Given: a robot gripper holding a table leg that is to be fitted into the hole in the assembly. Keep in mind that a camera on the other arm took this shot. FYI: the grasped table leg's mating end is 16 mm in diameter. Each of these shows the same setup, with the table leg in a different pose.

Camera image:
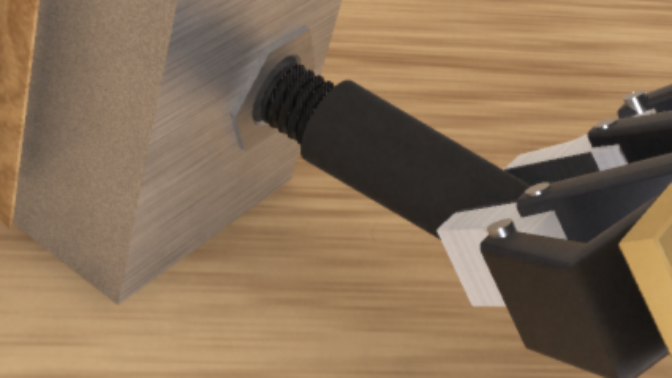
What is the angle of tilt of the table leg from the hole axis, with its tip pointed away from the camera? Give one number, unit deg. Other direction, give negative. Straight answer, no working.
0
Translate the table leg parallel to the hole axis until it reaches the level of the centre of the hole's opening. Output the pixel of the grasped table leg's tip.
(277, 90)

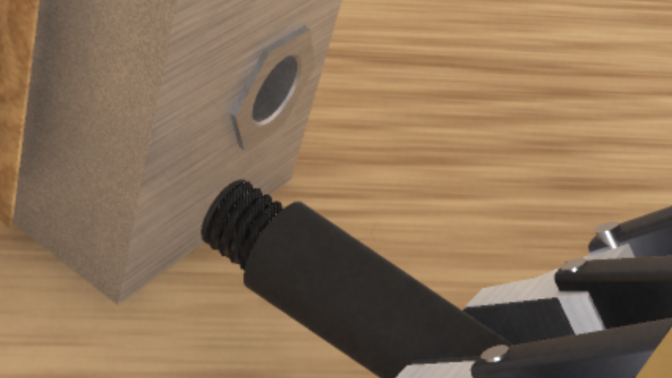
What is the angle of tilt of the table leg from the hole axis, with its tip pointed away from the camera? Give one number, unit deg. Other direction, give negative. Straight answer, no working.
0
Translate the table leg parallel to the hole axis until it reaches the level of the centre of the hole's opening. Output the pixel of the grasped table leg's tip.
(179, 180)

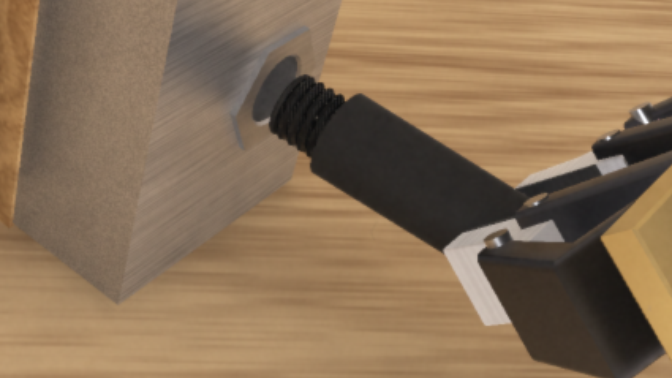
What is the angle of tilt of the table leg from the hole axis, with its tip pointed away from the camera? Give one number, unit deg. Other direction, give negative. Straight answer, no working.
-2
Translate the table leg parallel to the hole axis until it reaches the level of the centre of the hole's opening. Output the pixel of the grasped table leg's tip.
(272, 93)

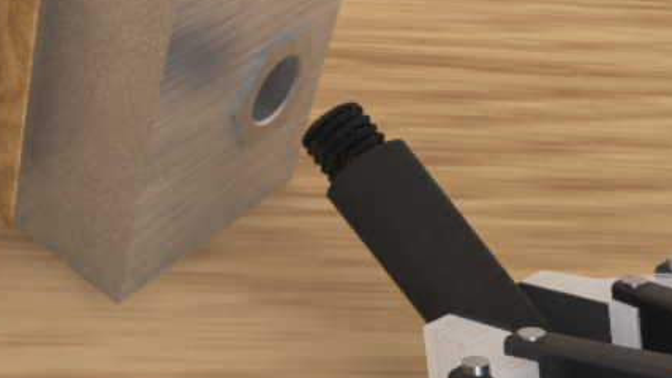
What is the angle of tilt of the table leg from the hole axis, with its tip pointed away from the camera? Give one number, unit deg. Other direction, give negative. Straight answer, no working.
2
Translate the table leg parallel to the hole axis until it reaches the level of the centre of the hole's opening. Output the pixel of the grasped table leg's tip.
(279, 94)

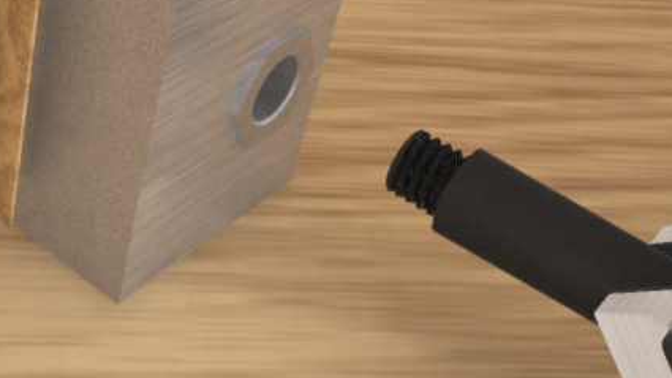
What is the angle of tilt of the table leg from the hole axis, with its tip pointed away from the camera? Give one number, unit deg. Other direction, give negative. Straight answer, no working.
-1
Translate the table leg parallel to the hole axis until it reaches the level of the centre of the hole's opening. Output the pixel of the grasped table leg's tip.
(293, 94)

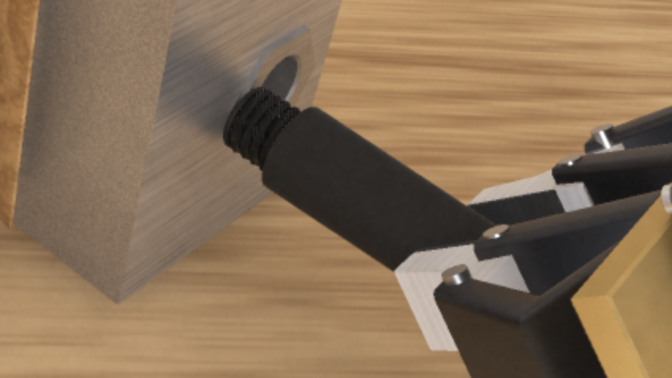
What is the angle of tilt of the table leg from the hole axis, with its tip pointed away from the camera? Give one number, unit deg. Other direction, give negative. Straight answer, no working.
1
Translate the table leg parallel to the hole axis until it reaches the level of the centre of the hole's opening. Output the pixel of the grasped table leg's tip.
(243, 115)

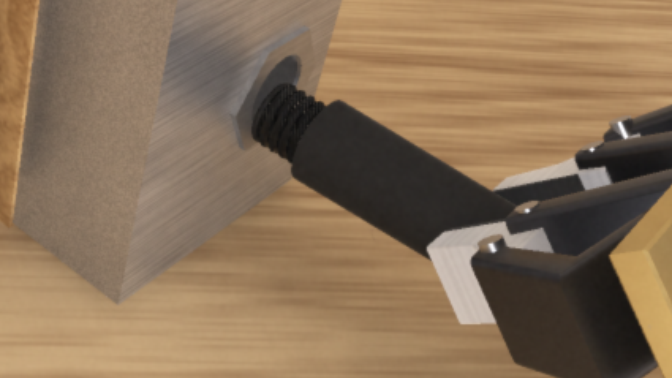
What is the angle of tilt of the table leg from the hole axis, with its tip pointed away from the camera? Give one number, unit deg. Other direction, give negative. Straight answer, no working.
0
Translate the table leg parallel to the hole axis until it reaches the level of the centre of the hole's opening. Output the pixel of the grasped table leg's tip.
(270, 111)

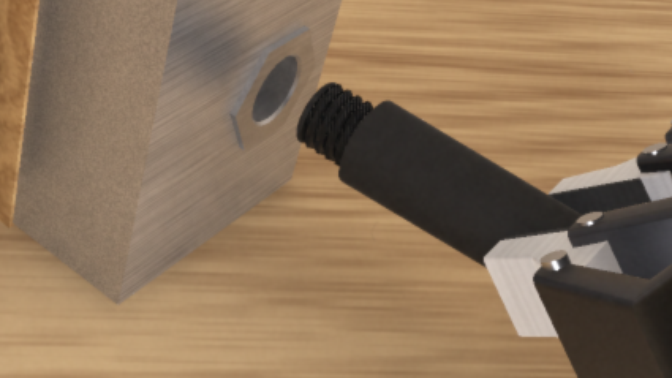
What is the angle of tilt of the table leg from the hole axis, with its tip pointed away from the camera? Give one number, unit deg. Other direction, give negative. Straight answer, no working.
0
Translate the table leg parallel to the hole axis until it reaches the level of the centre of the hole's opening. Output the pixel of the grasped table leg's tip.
(277, 88)
